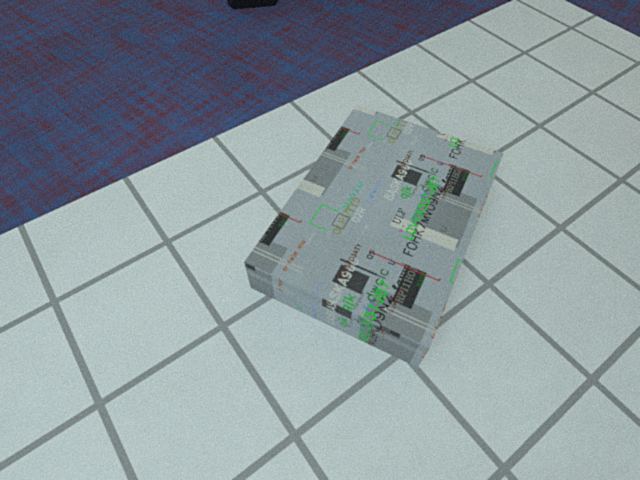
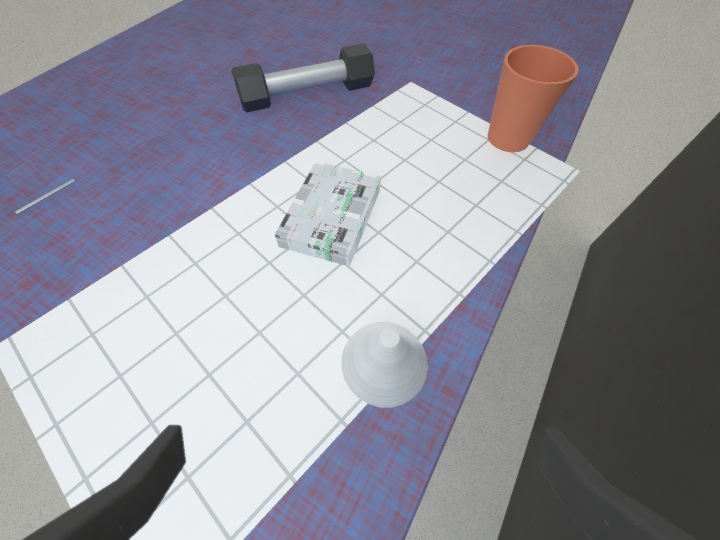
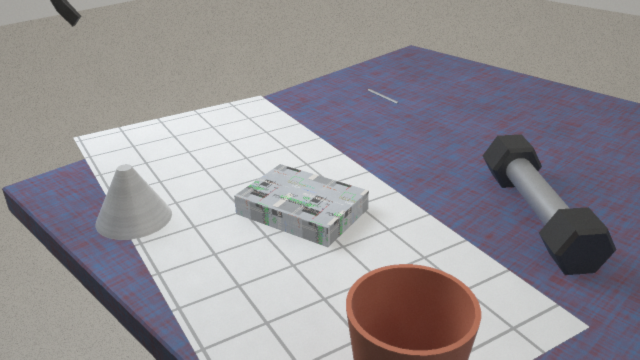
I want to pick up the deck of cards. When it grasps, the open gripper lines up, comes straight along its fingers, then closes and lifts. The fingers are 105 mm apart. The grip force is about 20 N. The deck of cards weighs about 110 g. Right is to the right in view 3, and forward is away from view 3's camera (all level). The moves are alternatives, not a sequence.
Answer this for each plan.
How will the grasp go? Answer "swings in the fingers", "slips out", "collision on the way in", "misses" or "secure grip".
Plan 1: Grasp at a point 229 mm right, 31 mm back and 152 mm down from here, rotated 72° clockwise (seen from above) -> collision on the way in
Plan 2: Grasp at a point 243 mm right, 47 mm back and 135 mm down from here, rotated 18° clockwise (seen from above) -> secure grip
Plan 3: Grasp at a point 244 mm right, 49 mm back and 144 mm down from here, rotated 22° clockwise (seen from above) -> secure grip
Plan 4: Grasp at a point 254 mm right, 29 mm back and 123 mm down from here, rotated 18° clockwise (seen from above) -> misses
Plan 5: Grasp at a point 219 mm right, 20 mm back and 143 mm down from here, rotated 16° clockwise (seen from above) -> secure grip
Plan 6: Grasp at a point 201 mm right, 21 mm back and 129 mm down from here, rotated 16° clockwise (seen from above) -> misses
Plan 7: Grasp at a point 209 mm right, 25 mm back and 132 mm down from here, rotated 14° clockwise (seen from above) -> slips out
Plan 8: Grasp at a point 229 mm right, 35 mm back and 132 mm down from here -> slips out
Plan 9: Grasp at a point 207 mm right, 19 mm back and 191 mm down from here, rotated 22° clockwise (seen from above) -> collision on the way in
